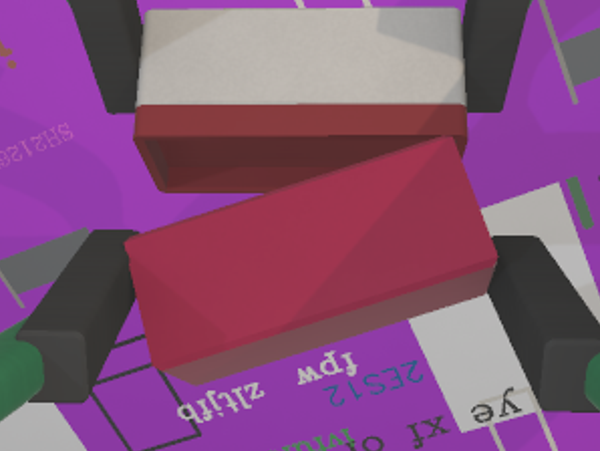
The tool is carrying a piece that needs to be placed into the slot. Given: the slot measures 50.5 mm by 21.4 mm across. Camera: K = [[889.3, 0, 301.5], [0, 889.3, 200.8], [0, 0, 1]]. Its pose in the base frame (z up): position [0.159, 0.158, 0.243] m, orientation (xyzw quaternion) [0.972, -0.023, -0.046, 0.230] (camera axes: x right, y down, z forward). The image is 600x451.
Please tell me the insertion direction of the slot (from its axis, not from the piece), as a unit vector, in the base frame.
[0.00, 0.67, -0.74]

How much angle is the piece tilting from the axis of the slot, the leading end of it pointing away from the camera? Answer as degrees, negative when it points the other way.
-1

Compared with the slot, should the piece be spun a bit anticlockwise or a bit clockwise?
clockwise

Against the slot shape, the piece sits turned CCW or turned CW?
CCW

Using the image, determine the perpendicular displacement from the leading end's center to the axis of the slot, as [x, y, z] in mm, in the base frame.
[-0.3, -8.3, -7.5]

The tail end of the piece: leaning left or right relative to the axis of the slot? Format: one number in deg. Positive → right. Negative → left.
17

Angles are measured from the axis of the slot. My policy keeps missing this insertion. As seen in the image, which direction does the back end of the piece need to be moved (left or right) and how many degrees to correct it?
Left, 17 degrees

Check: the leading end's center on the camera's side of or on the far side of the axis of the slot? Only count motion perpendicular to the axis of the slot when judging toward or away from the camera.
camera's side

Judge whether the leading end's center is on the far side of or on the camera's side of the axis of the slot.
camera's side

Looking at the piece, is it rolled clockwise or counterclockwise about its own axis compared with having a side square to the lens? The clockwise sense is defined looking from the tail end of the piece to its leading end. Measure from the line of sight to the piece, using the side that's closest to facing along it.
counterclockwise

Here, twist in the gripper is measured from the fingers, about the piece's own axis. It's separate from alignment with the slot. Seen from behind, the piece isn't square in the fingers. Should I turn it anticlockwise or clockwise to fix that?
clockwise
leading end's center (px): (295, 206)
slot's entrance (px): (301, 166)
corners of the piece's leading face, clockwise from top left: (130, 236), (444, 135), (442, 178), (166, 267)
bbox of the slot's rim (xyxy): [143, 139, 457, 189]
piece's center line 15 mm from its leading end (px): (323, 296)
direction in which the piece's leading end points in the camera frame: [-0.28, -0.90, 0.33]
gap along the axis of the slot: 12 mm
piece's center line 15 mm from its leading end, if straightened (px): (293, 299)
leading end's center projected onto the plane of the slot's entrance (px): (296, 138)
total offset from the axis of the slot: 11 mm
